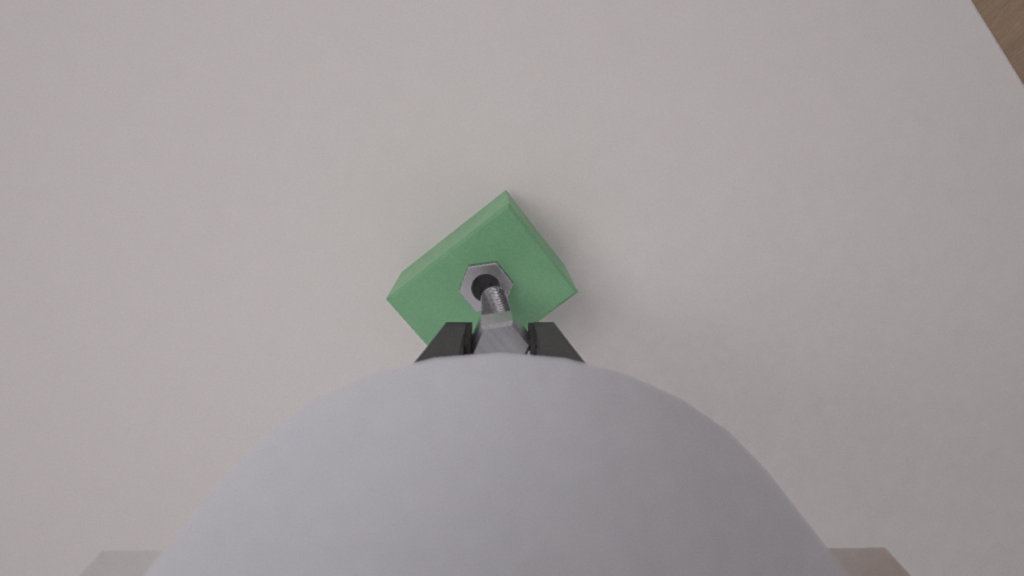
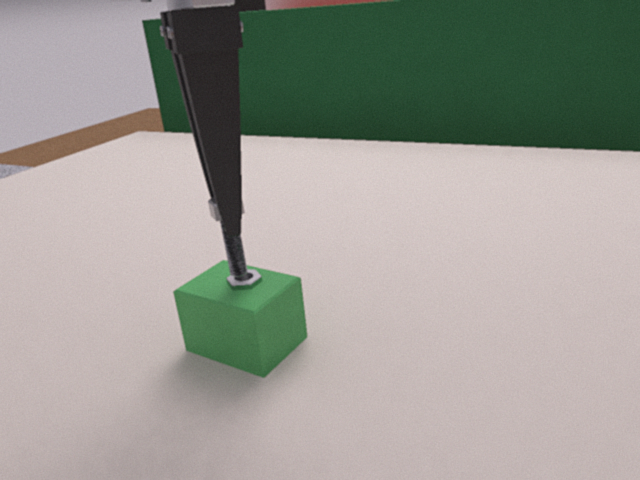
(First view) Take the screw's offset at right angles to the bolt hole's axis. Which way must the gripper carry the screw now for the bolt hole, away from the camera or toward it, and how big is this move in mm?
Toward the camera, 2.7 mm.

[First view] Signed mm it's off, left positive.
-3.0 mm

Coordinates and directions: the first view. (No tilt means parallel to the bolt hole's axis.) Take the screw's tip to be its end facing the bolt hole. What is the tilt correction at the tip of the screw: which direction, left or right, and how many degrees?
Right, 2.1°

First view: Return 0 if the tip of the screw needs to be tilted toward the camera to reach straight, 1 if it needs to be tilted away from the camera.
1

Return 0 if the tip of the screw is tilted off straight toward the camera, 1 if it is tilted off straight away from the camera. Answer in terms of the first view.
0

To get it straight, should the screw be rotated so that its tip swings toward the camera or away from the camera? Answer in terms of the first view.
Away from the camera
